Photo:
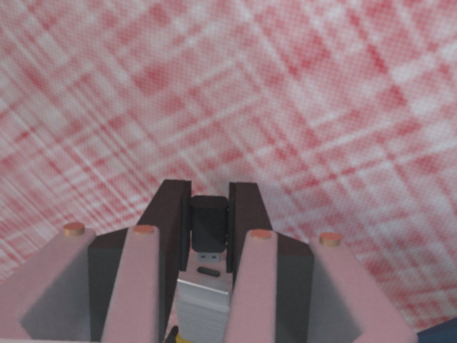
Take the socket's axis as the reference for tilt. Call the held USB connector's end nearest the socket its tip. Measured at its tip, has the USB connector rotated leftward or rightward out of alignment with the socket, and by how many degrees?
Leftward, 3°
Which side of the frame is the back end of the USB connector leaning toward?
Right
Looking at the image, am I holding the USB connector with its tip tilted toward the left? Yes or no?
Yes
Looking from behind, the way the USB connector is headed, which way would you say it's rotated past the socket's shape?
Counterclockwise.
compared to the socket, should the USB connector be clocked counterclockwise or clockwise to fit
clockwise
